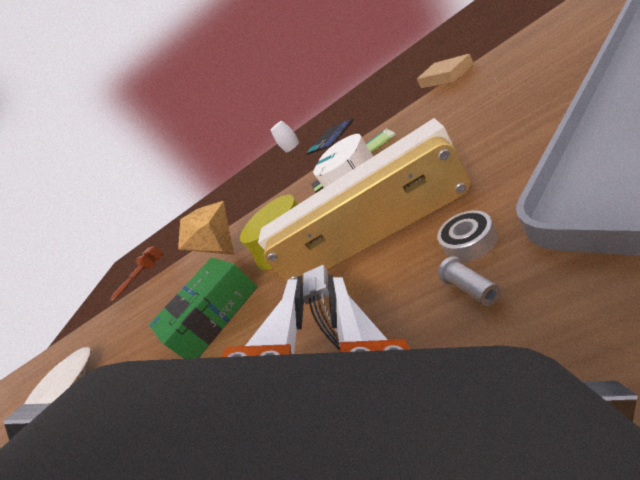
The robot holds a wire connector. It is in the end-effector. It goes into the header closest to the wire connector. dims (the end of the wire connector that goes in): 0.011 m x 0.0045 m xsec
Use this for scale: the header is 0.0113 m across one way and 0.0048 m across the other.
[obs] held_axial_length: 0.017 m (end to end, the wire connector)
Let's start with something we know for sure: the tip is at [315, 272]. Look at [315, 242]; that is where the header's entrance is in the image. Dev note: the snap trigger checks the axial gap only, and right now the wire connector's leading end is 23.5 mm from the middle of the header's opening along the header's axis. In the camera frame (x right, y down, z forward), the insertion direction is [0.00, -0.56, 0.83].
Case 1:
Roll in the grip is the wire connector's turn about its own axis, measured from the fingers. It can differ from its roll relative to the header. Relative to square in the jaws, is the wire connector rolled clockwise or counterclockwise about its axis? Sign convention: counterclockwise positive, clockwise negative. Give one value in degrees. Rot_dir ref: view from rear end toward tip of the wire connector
26
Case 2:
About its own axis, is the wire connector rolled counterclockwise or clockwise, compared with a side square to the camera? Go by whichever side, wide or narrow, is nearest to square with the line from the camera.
Counterclockwise
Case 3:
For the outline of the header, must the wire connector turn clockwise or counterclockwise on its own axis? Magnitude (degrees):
6° counterclockwise
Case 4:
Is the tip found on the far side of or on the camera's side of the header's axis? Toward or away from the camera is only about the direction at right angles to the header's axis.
Far side
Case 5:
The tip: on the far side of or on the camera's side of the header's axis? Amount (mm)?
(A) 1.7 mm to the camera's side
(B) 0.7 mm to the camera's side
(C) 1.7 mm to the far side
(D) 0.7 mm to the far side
C
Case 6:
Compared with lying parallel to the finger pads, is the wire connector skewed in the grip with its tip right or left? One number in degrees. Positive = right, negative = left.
0
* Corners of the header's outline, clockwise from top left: [304, 244], [321, 234], [326, 240], [309, 250]
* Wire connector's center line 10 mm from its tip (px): [315, 285]
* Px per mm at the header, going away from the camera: 1.6
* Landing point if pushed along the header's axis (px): [315, 244]
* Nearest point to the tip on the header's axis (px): [315, 269]
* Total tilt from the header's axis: 0°
